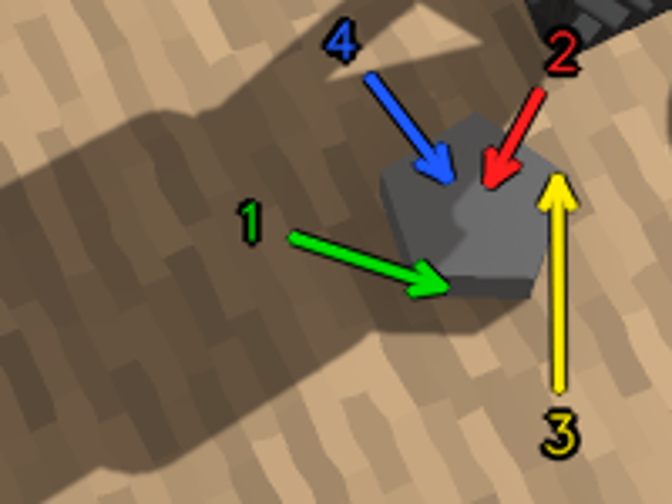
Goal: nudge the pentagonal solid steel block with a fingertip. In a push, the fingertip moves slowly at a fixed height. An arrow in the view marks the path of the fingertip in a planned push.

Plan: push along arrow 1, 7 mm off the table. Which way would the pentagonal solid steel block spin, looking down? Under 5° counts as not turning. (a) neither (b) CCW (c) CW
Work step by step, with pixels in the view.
The push goes from (293, 237) to (441, 287).
In the view, it goes mostly right.
The center of mass is at (473, 212).
The push's line passes below the center of mass.
Pushing right, below the center of mass, turns it counterclockwise.
Answer: b
